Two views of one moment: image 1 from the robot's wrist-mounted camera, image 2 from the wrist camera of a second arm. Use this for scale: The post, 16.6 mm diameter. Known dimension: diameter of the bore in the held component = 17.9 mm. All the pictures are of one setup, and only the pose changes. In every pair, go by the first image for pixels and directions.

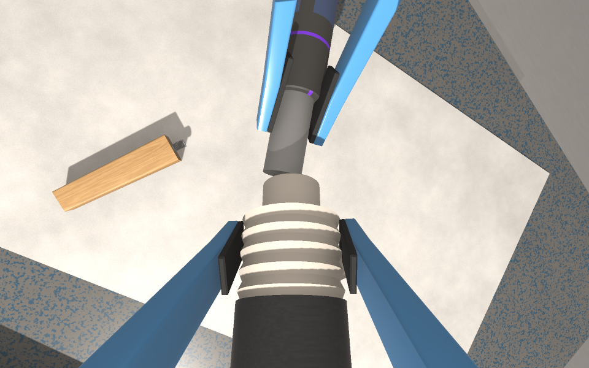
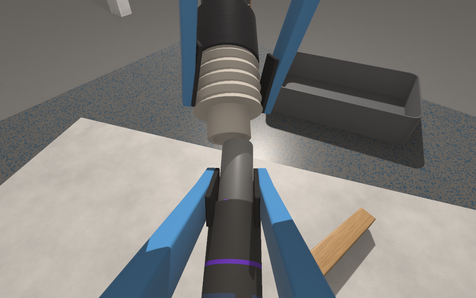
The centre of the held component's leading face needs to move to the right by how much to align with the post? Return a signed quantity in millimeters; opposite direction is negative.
-4.8
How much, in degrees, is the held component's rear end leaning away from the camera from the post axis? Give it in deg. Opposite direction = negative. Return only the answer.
-19
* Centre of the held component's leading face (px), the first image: (291, 186)
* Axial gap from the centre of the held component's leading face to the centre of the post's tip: 4.2 mm

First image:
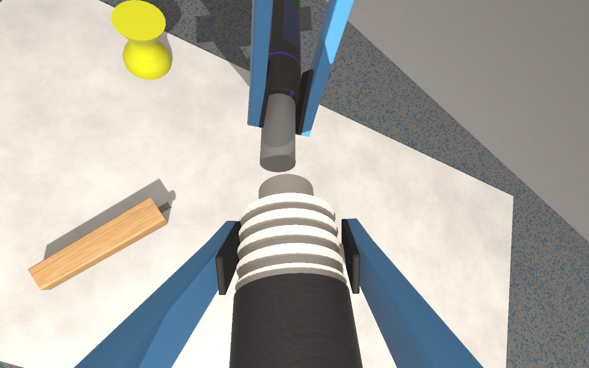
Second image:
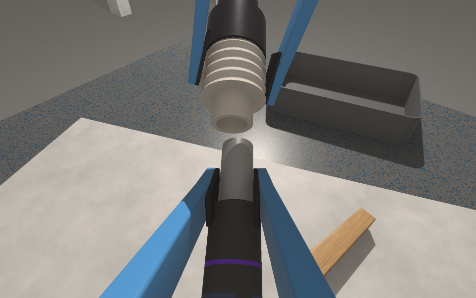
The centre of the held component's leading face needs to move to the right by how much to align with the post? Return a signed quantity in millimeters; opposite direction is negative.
-4.0
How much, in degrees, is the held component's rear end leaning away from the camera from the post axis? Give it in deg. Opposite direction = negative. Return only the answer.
-13
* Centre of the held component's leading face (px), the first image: (286, 191)
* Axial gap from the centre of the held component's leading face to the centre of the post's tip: 14.5 mm

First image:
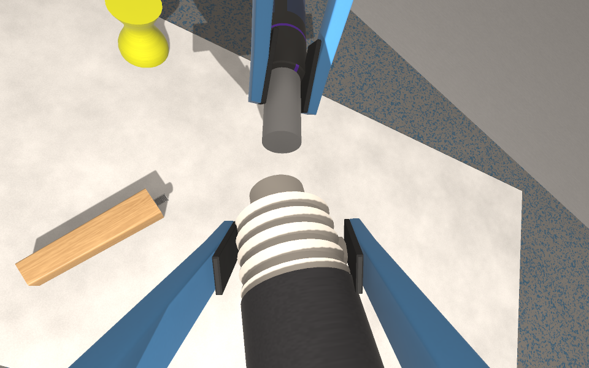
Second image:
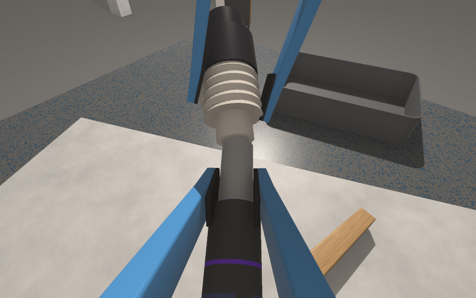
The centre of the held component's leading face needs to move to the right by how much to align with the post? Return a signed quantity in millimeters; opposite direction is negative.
+1.7
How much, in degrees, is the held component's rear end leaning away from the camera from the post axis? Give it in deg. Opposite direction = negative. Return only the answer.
-15
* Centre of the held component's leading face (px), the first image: (276, 192)
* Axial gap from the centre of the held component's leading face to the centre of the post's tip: 15.8 mm

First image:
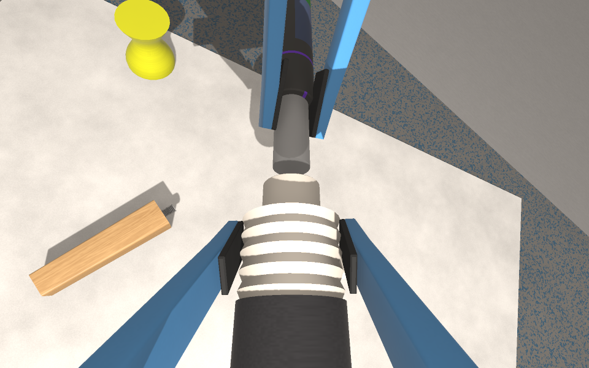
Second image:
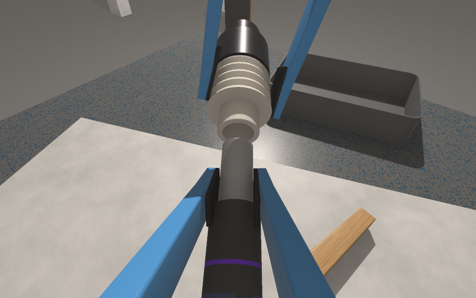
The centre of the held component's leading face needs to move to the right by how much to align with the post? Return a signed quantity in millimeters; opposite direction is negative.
0.0
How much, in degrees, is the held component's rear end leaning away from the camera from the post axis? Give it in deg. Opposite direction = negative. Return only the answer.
0
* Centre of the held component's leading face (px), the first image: (291, 186)
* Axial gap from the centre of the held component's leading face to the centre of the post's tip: 9.3 mm

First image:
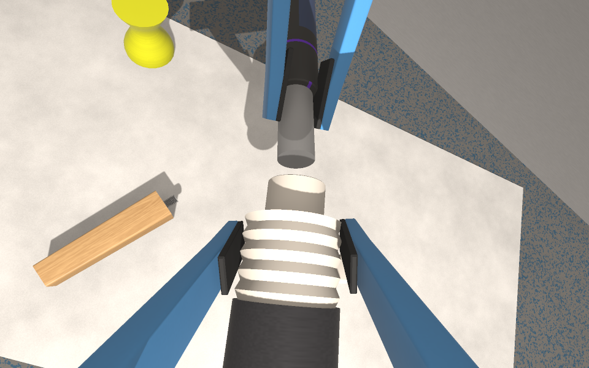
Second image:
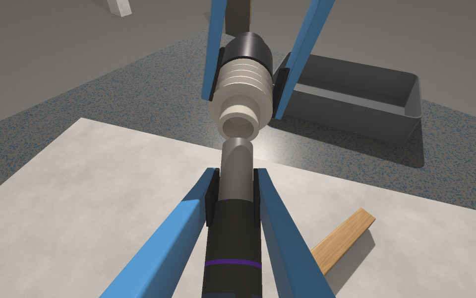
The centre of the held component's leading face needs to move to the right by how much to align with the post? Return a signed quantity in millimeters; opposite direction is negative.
-0.2
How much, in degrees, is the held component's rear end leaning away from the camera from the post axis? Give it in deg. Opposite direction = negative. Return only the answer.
+6
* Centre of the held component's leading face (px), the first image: (296, 184)
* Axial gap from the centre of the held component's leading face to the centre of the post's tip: 12.0 mm
